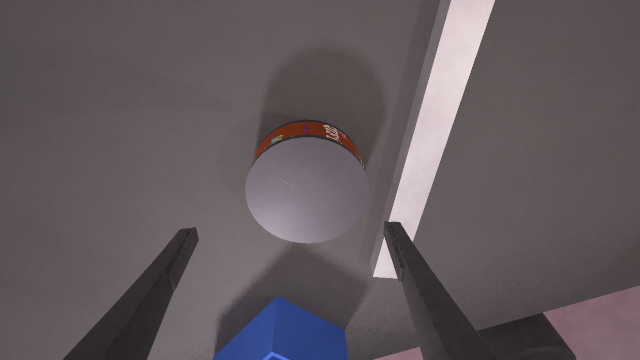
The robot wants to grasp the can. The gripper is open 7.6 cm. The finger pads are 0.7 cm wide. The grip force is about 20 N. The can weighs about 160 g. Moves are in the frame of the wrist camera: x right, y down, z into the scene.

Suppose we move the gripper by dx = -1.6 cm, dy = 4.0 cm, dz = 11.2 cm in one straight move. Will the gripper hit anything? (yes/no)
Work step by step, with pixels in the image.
Path of the gripper's tip: (291, 230) to (283, 258)
Height above the table: 11.7 cm to 3.8 cm
Nothing is in the way.
Answer: no
